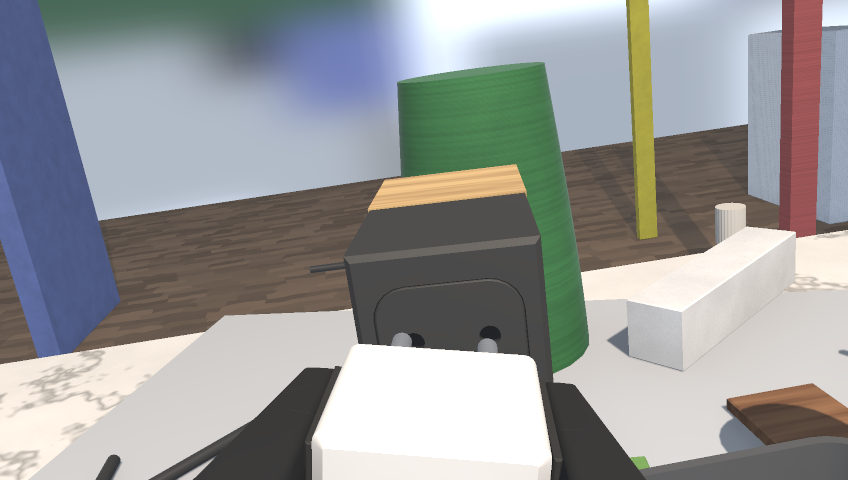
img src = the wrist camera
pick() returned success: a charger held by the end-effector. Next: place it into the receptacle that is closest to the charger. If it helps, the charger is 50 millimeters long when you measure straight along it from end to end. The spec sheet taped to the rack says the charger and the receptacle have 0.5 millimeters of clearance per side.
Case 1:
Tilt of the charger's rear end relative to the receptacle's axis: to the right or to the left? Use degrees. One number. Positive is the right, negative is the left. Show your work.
Tip at (444,343)
30 mm back along its center line: (436,415)
If it were straight, that would be at (439,415)
The difference has a component of 3.0 px to the left
At about 5.53 px/mm, that's 3.0 / 5.53 = 0.5 mm
Its rear end leans asin(0.5 / 30) = 1° that way, so its tip points to the right
=> -1
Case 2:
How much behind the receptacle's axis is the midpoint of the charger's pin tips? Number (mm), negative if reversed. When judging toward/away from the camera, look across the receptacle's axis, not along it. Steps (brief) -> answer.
Tip at (444,343), receptacle at (451,339)
Gap along the axis ≈ 16.0 mm
Pushed straight in, it lands at (446,315)
Its miss has a component of 23.5 px toward the viewer
Scale that way ≈ 3.72 px/mm
Offset = 23.5 / 3.72 = 6.3 mm
=> -6.3
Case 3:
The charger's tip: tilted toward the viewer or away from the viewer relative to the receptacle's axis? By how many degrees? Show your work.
If it were straight, the charger would be seen about 25° from end-on
It's seen about 25° from end-on
Its rear end leans 25 - 25 = 0°
=> 0 degrees
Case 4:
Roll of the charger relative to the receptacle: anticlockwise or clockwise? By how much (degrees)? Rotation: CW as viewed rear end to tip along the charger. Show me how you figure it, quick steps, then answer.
Across its tip, its midline runs from (393,340) to (496,347)
Matched to the receptacle, that would run from (393,347) to (496,339)
So it's rolled about 10° clockwise
=> Clockwise, 10 degrees
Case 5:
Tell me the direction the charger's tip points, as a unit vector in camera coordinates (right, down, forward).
[0.08, -0.28, 0.96]
